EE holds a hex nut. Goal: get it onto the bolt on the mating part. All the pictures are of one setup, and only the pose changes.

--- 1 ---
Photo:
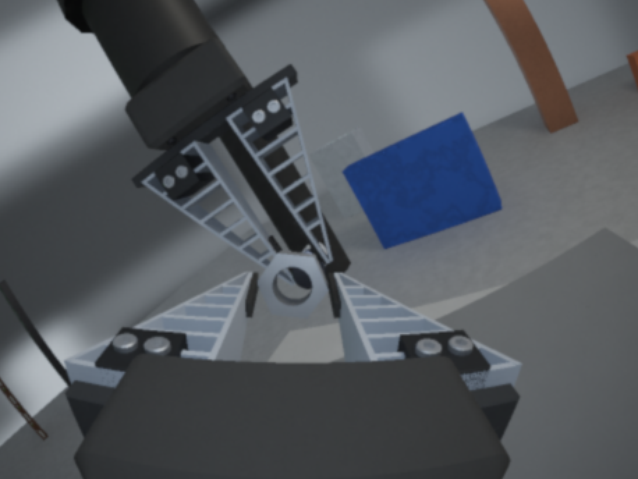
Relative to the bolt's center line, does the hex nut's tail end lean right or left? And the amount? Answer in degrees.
0°
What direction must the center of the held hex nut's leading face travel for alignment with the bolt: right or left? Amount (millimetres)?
right, 5 mm

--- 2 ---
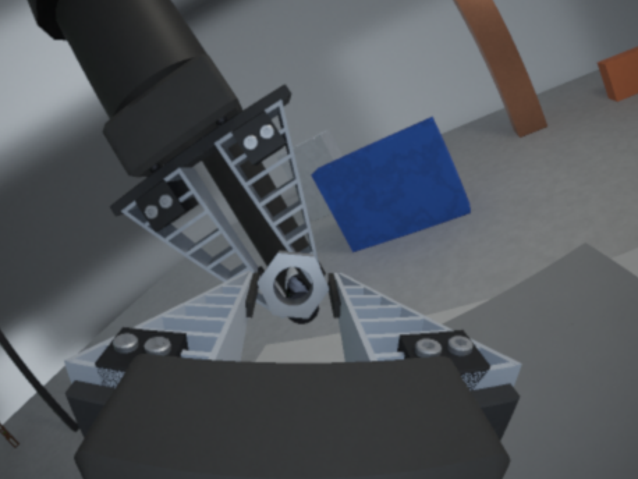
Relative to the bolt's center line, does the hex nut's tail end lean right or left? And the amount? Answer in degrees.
0°
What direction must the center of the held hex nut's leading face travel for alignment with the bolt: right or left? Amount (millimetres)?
right, 4 mm
